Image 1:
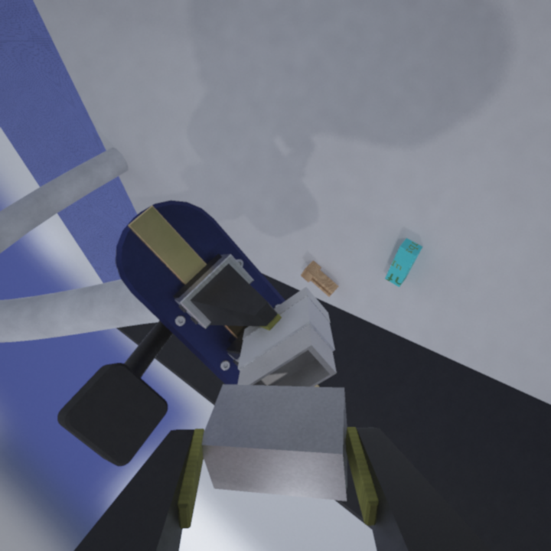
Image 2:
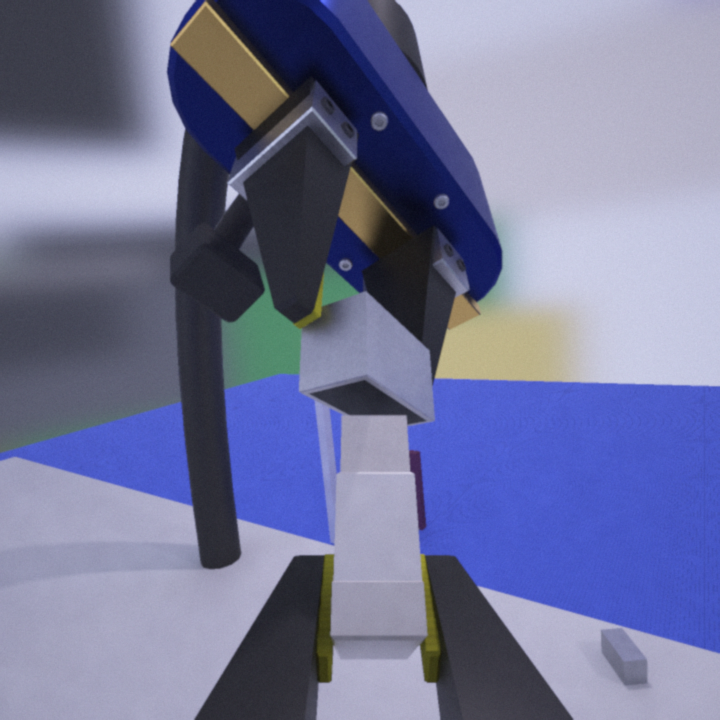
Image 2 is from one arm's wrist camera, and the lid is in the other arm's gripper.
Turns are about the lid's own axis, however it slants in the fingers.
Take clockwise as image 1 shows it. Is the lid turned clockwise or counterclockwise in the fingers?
Counterclockwise
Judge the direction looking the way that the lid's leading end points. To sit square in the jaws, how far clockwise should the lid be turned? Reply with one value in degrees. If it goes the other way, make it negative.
+9.0
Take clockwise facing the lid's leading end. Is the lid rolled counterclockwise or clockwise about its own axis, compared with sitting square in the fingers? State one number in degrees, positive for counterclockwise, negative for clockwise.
-9.0
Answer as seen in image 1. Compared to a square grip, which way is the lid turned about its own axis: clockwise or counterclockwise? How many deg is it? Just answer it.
Counterclockwise, 9.0°
